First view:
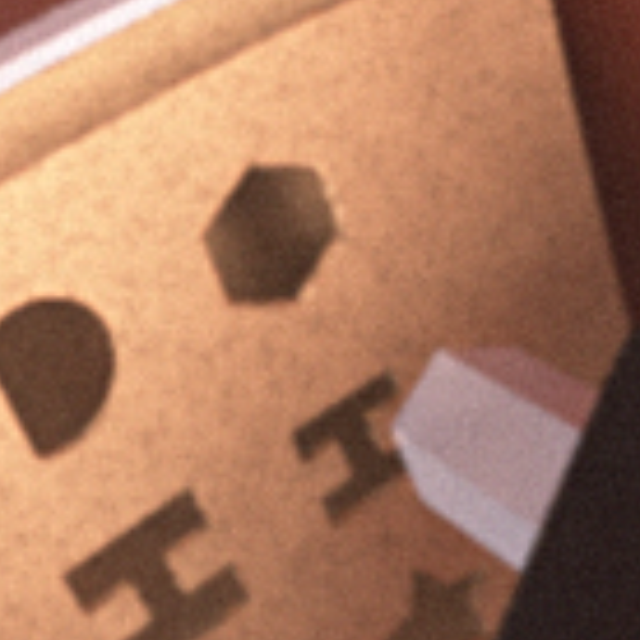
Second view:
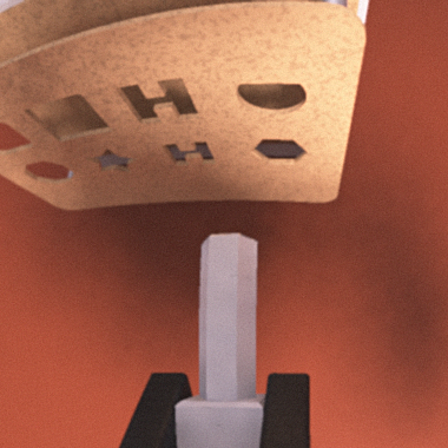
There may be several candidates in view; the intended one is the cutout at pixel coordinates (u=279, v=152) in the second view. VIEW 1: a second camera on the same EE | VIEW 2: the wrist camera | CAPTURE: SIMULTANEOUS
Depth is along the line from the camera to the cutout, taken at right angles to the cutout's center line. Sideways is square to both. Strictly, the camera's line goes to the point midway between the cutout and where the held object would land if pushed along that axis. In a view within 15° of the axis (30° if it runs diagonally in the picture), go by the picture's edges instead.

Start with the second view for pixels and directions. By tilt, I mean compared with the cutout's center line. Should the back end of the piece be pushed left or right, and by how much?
Left, 3.4°

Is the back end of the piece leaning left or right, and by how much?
Right, 3.4°

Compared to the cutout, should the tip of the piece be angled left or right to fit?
Right.

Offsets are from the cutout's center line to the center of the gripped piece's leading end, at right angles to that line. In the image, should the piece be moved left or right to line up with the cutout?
Right

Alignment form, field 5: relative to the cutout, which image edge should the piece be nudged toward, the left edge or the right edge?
Right edge

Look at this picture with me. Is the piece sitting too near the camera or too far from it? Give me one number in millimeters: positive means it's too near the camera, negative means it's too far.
-3.7 mm

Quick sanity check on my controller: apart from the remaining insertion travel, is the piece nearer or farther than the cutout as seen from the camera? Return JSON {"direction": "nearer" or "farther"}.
{"direction": "farther"}
